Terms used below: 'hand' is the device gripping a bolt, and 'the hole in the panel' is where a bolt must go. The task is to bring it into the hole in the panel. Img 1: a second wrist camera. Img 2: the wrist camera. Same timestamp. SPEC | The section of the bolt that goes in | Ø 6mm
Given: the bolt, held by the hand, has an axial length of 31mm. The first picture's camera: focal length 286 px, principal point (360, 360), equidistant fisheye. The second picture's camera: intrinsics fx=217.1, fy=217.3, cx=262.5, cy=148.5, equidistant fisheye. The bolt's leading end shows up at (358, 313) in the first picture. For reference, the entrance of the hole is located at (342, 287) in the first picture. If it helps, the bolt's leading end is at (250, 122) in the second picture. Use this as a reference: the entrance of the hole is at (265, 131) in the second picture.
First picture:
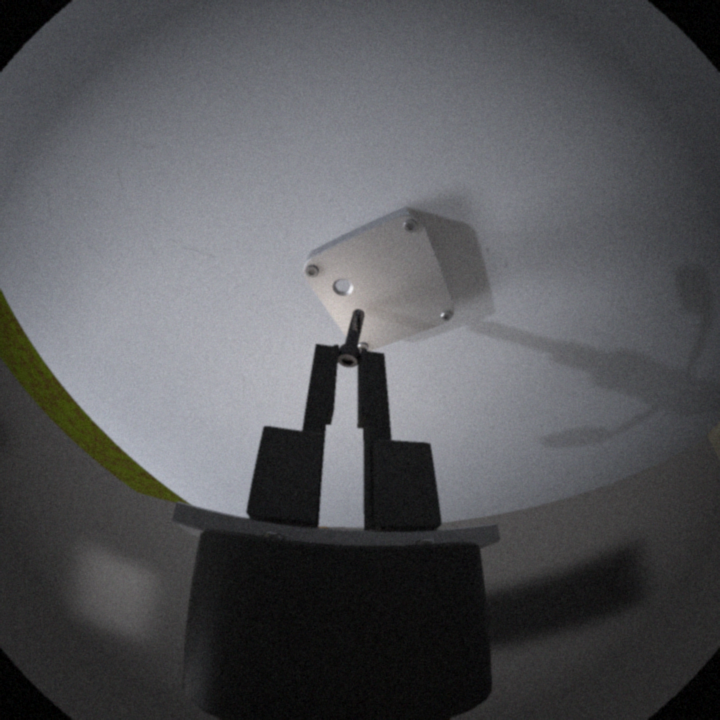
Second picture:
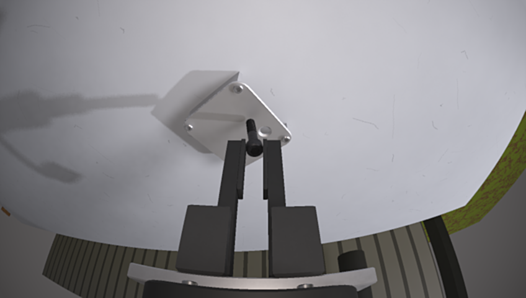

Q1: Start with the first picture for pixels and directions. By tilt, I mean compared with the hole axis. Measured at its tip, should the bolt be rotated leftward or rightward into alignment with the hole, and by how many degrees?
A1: Leftward, 8°
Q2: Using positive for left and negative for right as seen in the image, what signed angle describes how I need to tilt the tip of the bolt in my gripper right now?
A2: 8°
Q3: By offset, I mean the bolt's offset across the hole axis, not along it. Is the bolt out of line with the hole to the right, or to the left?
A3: right
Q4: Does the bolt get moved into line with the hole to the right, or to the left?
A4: left
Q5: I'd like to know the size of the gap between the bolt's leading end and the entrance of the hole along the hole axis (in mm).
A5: 3.8
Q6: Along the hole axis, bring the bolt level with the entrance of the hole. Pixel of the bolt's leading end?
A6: (358, 309)
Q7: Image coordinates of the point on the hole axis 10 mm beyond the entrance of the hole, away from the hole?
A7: (341, 298)
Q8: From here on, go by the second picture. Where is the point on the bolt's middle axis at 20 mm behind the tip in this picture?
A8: (253, 139)
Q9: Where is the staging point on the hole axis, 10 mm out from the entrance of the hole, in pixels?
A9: (265, 141)
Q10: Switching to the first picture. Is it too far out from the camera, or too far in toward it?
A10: Too far out from the camera, 12.0 mm.
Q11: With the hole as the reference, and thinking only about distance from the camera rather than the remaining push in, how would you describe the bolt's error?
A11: Further from the camera than the target
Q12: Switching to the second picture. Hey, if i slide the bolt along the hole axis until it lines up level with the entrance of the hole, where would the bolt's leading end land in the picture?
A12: (250, 119)
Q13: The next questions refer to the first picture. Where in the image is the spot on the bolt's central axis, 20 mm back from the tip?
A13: (351, 342)
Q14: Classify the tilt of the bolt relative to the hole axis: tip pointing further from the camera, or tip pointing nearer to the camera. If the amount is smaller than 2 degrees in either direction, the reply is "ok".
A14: nearer
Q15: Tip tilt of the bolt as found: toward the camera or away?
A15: As found, the tip is tilted 5° toward the camera.
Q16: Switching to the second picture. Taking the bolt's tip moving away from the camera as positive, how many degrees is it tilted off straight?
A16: 7°
